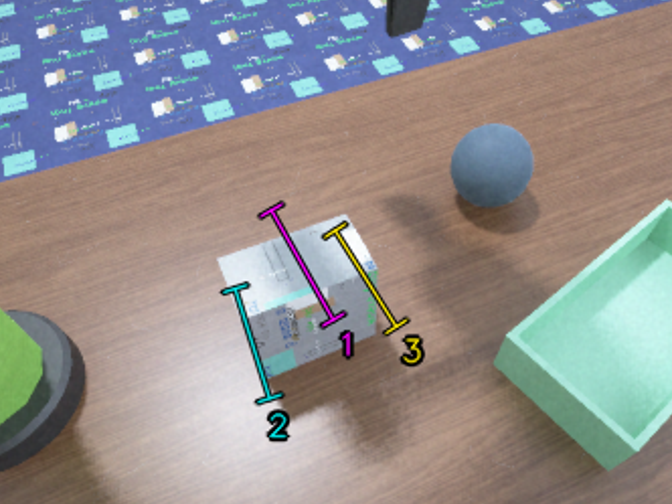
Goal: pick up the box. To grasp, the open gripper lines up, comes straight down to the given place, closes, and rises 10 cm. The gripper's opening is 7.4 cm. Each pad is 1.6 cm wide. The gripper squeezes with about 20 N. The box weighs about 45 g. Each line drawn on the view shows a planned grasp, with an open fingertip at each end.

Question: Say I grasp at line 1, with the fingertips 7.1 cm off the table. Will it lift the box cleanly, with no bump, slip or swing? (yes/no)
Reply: no
